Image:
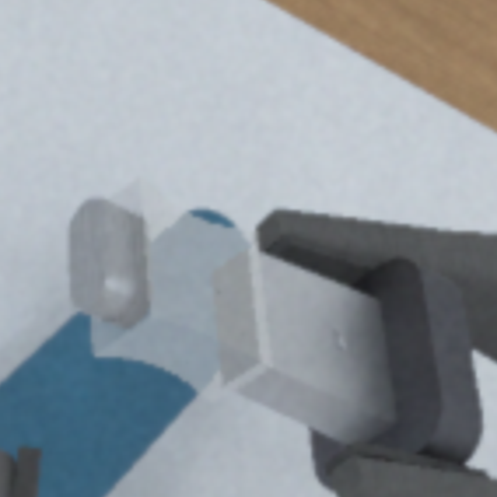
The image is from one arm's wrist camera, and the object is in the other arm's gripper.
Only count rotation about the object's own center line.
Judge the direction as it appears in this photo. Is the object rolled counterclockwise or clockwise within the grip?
Clockwise
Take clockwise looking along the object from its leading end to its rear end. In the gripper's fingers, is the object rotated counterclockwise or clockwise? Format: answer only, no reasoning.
Clockwise
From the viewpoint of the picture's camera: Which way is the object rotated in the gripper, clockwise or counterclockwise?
Clockwise
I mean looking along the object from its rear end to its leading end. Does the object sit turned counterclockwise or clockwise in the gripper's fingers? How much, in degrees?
6° counterclockwise
